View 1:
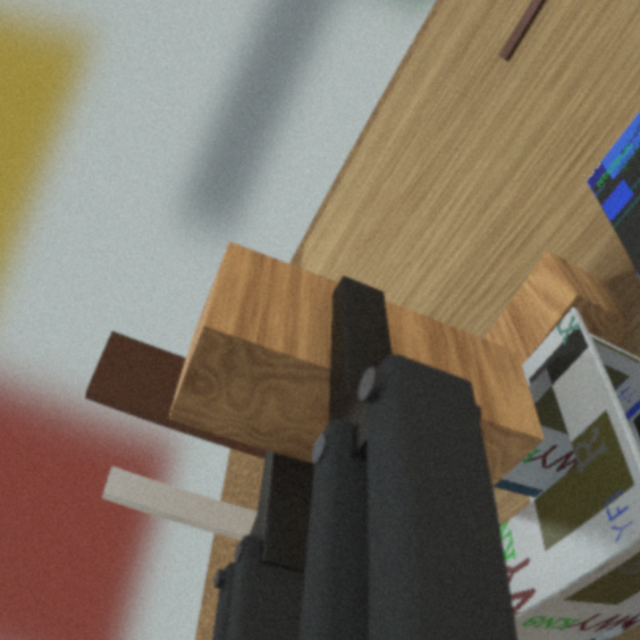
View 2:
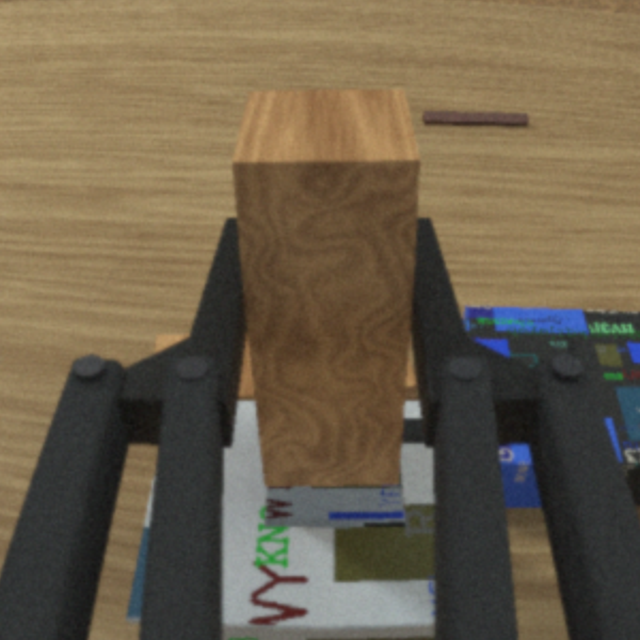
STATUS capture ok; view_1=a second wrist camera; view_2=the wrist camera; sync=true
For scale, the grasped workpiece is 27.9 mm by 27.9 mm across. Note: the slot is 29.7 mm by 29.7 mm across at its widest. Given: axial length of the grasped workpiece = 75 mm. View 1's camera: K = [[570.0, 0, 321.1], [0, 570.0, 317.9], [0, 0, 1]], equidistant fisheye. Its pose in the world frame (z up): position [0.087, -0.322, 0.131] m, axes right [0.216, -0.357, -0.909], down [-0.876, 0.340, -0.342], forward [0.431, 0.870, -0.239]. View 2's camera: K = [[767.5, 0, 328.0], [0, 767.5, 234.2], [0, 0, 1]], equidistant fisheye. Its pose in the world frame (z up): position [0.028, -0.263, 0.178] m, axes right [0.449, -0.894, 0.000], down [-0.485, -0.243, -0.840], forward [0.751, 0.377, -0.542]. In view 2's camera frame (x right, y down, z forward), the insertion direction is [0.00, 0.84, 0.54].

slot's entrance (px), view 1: (522, 449)
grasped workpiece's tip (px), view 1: (496, 428)
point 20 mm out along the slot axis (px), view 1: (456, 428)
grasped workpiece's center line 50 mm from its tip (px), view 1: (308, 367)
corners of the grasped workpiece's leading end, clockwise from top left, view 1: (517, 352), (544, 439), (472, 504), (458, 419)
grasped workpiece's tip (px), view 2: (331, 436)
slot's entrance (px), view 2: (334, 473)
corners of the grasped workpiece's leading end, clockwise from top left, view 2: (271, 393), (390, 392), (398, 484), (264, 485)
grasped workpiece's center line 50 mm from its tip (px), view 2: (328, 248)
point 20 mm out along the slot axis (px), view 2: (335, 411)
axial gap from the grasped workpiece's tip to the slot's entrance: 7 mm
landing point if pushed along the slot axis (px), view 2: (331, 456)
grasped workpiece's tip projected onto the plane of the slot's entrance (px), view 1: (516, 435)
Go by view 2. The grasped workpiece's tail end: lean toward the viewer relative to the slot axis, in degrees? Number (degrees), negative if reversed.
0
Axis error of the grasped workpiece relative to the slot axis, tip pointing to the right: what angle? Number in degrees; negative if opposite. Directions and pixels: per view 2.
1
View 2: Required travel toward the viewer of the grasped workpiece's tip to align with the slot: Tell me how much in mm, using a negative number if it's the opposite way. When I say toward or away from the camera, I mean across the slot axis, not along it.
5
